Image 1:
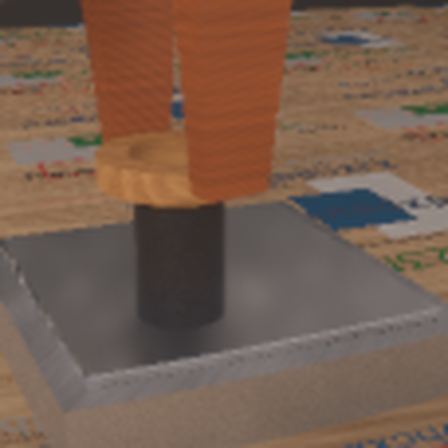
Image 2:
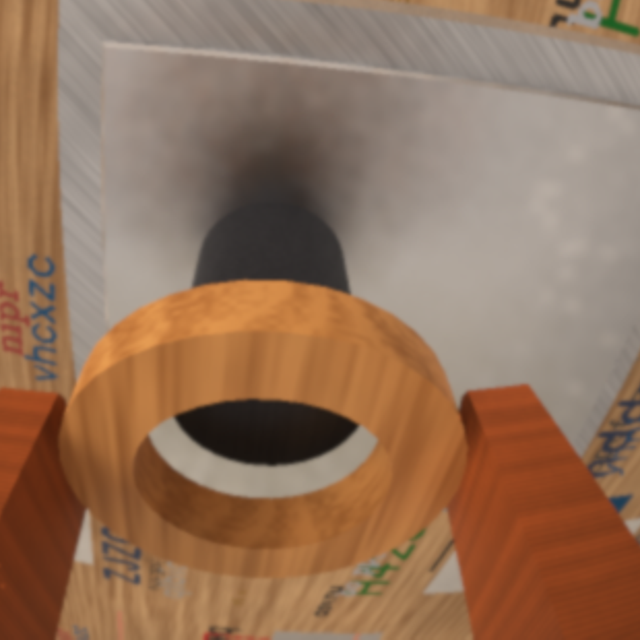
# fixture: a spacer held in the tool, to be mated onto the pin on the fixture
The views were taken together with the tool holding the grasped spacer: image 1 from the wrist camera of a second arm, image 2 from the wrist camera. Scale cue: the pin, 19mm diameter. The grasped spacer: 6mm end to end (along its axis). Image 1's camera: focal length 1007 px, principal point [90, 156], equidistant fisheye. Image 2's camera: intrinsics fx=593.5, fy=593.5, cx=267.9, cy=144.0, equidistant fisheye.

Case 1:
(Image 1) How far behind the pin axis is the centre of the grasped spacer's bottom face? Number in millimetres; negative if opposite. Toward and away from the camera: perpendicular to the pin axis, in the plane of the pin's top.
-0.5

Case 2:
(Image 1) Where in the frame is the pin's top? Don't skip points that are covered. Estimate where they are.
[179, 197]

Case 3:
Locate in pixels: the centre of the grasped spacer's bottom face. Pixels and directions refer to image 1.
[178, 180]

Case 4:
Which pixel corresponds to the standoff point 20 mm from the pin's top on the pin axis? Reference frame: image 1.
[178, 101]

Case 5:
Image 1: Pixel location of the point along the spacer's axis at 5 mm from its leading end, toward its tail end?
[178, 157]

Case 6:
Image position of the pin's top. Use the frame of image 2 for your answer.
[268, 405]

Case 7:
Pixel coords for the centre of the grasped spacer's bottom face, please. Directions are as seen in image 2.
[263, 431]

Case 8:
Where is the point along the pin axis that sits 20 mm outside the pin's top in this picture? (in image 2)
[264, 591]

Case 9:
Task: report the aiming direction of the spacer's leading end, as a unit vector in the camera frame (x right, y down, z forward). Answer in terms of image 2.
[0.01, -0.35, 0.94]

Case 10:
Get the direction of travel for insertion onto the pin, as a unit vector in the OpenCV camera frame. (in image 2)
[0.01, -0.35, 0.94]

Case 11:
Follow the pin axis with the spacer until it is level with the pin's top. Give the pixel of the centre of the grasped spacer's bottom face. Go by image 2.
[264, 402]

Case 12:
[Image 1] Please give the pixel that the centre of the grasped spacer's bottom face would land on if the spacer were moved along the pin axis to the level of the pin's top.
[179, 198]
